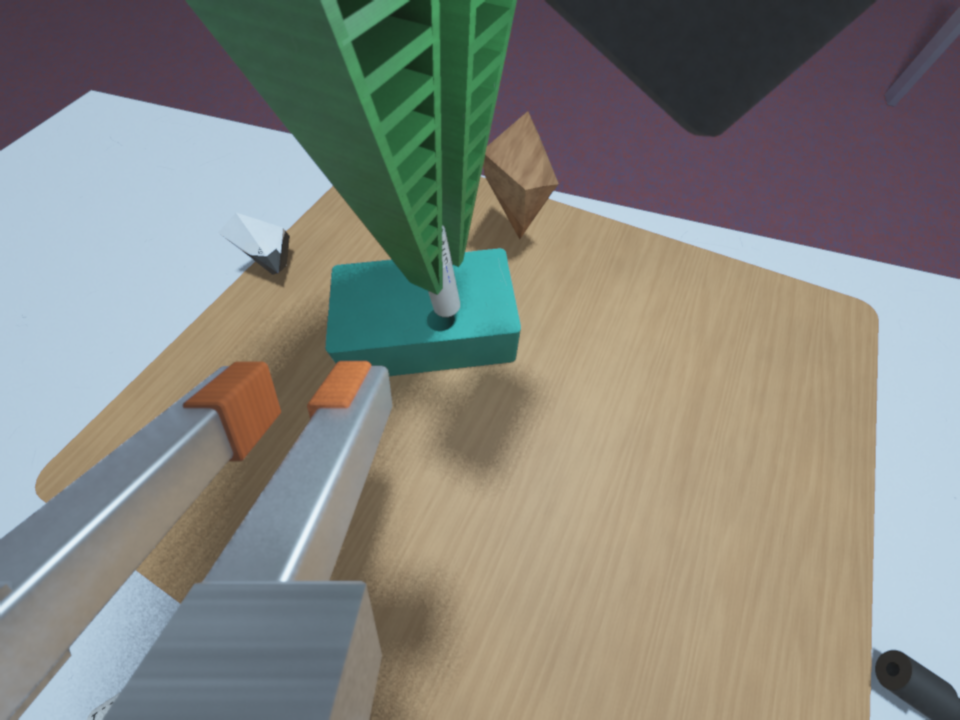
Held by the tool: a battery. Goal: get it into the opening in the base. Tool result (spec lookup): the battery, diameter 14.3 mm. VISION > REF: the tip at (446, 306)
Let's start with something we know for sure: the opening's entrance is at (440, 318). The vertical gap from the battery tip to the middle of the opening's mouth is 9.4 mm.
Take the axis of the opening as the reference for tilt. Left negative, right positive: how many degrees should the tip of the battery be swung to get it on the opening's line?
-4°
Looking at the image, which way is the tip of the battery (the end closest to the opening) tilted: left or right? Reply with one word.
right
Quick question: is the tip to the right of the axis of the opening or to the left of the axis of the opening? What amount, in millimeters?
Right, 4.4 mm
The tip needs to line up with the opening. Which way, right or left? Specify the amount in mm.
Left, 4.4 mm
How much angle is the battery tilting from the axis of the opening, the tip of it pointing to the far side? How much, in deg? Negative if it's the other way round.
-3
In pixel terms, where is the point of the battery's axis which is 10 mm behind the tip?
(443, 294)
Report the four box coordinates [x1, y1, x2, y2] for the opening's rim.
[426, 306, 454, 330]
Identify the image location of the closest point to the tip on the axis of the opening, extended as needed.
(438, 308)
